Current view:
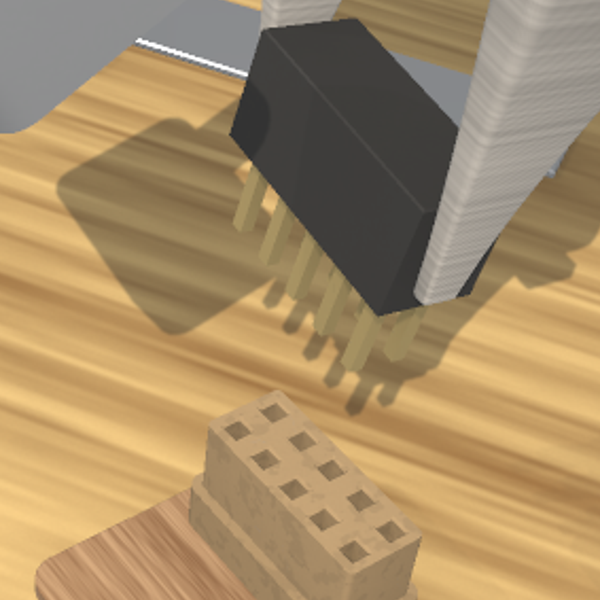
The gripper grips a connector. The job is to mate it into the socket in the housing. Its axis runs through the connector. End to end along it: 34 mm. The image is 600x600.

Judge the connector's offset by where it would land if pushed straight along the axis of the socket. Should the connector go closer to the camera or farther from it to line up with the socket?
Closer
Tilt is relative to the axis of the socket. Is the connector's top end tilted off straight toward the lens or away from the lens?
Away from the lens, 2 degrees.
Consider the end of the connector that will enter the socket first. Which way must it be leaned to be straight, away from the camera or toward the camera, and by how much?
Away from the camera, 2°
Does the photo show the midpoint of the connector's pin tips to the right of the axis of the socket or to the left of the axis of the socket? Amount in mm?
4.7 mm left
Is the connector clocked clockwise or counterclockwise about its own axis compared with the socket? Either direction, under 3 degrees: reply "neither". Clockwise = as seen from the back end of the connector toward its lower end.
Clockwise
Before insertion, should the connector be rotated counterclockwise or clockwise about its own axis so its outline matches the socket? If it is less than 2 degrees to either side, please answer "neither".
Counterclockwise
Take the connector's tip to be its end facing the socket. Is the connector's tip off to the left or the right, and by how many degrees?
The left, 10°
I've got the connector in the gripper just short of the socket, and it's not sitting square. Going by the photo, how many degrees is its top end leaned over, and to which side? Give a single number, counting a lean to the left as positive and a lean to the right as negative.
-10°
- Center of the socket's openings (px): x=313, y=477
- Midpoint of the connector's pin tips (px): x=315, y=289
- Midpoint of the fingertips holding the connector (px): x=347, y=197
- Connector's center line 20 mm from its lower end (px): x=356, y=187
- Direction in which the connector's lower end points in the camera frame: [-0.23, 0.63, 0.74]
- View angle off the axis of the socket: 42 degrees
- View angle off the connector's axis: 52 degrees
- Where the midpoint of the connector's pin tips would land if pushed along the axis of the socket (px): x=290, y=447
